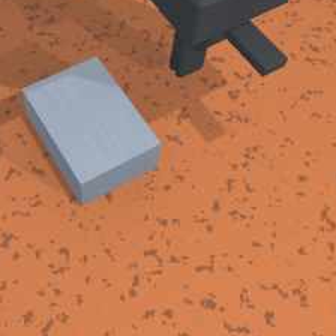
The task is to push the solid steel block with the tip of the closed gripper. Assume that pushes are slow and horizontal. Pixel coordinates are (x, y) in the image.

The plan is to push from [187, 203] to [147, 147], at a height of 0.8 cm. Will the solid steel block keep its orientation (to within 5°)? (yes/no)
no
